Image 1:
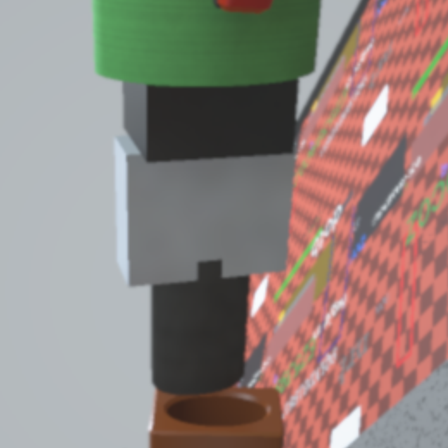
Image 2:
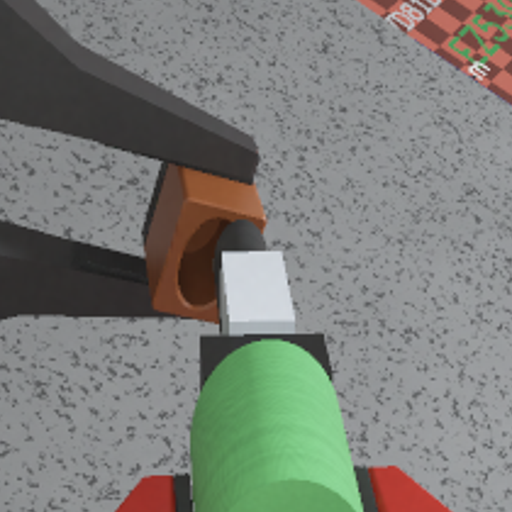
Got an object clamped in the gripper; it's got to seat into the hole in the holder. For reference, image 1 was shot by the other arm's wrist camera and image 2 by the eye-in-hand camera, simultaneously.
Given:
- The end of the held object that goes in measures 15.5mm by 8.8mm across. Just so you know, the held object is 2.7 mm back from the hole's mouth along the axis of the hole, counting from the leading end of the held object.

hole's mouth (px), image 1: [217, 408]
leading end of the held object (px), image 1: [198, 379]
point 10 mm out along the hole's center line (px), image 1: [217, 352]
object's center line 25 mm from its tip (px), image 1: [202, 238]
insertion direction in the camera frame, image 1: [-0.01, 0.91, 0.41]
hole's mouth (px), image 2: [208, 265]
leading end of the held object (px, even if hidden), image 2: [240, 261]
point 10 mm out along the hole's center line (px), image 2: [215, 294]
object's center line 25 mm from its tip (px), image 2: [251, 341]
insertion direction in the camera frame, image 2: [-0.13, -0.62, 0.78]
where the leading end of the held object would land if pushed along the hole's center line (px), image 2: [238, 254]
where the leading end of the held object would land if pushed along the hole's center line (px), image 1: [198, 394]
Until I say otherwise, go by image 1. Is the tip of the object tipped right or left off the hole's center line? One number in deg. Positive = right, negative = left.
-1
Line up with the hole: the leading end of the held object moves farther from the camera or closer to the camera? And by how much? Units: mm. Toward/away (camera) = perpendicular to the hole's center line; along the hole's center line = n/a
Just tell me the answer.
4.2 mm closer
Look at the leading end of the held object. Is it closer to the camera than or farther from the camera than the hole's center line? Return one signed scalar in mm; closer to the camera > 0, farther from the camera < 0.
-4.2
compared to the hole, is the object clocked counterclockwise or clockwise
counterclockwise
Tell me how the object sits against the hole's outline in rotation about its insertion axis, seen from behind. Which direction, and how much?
Counterclockwise, 17 degrees
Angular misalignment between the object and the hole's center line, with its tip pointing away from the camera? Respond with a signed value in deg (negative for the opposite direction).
+3
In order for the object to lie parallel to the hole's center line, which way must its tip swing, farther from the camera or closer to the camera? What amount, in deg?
3 degrees closer
